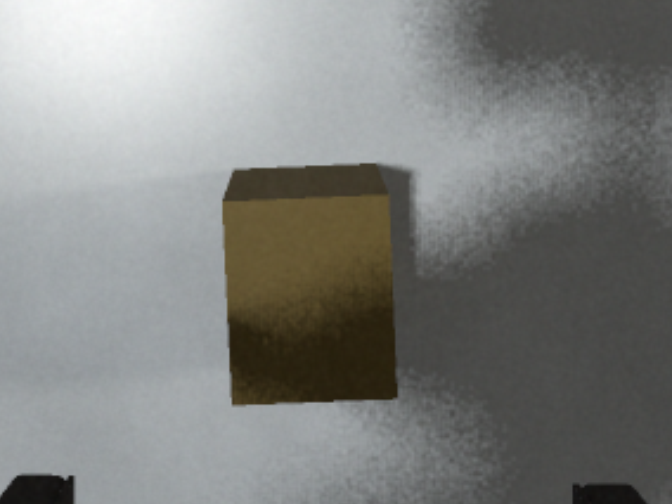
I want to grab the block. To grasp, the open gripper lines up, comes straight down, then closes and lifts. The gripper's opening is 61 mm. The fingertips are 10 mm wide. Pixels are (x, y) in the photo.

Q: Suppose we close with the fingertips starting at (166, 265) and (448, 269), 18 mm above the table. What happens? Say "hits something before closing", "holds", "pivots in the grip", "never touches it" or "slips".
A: holds
